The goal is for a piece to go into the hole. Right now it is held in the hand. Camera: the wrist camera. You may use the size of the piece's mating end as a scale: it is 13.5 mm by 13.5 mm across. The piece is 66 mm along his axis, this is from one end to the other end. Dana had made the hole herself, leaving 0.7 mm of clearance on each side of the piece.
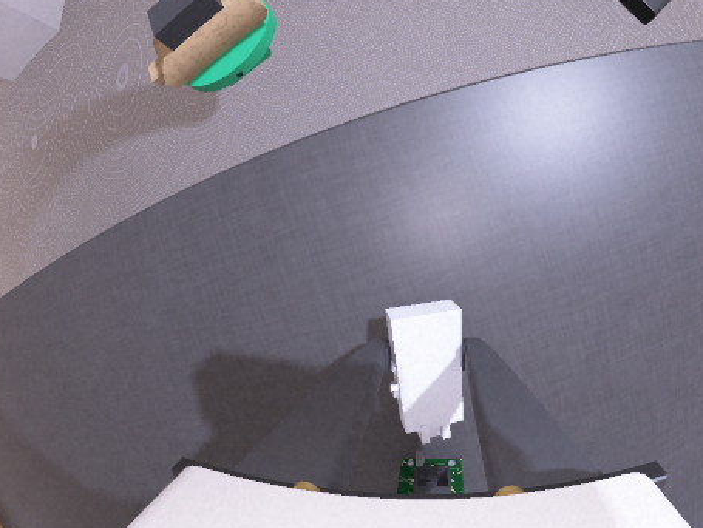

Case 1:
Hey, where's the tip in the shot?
(432,432)
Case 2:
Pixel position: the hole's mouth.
(432,476)
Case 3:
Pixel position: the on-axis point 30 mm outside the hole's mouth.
(429,429)
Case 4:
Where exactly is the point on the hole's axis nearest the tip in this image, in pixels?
(430,442)
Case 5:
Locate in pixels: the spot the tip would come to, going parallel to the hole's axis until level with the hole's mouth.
(433,466)
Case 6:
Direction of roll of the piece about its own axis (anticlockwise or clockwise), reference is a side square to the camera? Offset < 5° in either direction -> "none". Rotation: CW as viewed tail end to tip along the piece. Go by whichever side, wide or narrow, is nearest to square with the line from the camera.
anticlockwise
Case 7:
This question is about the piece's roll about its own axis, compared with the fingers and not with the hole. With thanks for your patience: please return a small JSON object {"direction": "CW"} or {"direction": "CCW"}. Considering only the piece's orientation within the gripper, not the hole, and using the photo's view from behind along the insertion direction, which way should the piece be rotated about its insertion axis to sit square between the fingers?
{"direction": "CW"}
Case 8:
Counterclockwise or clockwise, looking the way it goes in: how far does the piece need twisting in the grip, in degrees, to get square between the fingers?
clockwise, 17.8 degrees
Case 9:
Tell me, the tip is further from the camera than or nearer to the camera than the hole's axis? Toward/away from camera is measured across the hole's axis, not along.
further
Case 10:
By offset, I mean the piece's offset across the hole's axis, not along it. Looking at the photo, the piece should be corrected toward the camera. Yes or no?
Yes
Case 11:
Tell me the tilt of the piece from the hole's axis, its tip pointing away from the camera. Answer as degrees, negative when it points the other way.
+7.4
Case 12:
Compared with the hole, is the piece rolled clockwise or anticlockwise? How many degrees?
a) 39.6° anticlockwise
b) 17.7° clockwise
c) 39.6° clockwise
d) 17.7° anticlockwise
d
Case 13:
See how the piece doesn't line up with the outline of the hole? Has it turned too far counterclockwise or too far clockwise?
counterclockwise
